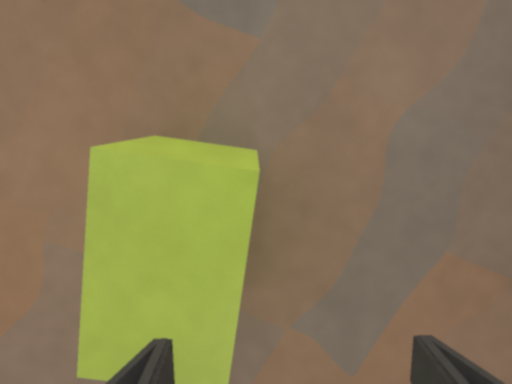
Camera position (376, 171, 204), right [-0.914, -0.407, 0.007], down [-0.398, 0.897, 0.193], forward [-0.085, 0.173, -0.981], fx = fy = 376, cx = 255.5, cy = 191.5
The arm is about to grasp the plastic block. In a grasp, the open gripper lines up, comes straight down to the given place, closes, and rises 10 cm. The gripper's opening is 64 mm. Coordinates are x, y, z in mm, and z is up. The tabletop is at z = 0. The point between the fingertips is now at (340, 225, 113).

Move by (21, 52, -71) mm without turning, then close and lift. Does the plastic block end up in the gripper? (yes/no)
no
